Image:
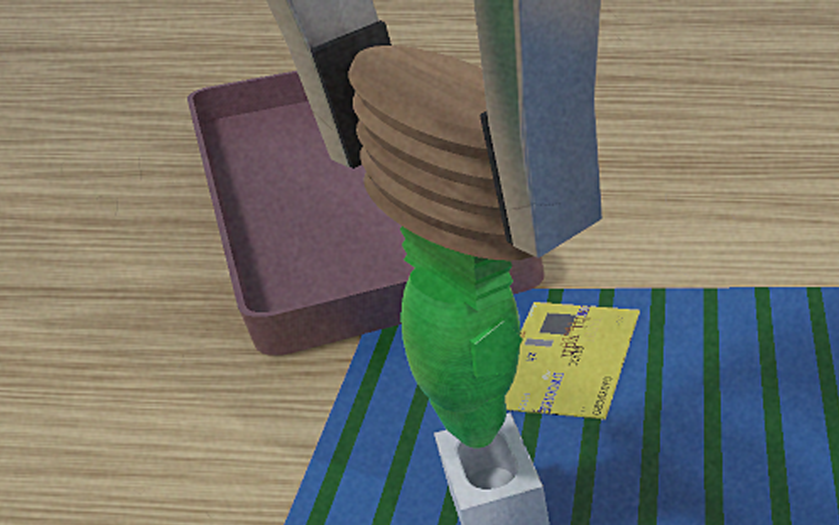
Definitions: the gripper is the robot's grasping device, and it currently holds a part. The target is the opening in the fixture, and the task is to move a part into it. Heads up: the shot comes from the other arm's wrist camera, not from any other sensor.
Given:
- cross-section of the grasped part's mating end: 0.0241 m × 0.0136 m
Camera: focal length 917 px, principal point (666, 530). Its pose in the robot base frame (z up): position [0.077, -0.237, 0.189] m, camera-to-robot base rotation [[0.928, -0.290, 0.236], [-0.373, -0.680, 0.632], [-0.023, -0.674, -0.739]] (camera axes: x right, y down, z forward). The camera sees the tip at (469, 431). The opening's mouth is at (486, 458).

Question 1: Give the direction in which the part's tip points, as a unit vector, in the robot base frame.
[-0.12, 0.01, -0.99]
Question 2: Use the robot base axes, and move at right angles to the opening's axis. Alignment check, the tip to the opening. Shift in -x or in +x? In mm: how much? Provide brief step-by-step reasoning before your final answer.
Move right ≈ 2.9 mm, along [1.00, -0.09, 0.00]
Move away from the camera ≈ -0.6 mm, along [0.09, 1.00, 0.00]
x: 2.9 × 1.0 + -0.6 × 0.09 = 2.8 mm
Final answer: +x, 2.8 mm
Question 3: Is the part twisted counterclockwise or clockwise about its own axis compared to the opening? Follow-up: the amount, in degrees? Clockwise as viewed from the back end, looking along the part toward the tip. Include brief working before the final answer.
Across its tip, its midline runs from (456, 437) to (482, 424)
Matched to the opening, that would run from (453, 433) to (485, 428)
So it's rolled about 24° counterclockwise
Final answer: Counterclockwise, 24°
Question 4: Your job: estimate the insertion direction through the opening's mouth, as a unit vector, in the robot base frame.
[0.00, 0.00, -1.00]
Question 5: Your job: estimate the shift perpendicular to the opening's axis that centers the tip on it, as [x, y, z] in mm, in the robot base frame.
[2.8, -0.9, 0.0]
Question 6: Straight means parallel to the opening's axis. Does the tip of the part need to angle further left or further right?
Further right
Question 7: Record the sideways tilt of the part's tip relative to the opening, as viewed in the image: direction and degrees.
Left, 7°
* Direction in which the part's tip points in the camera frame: [-0.09, 0.70, 0.71]
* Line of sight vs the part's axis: 50°
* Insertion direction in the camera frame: [0.02, 0.67, 0.74]
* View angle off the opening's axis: 48°
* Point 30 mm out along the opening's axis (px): (466, 372)
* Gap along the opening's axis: 10.2 mm
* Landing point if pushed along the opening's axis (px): (475, 458)
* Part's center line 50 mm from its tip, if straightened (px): (430, 268)
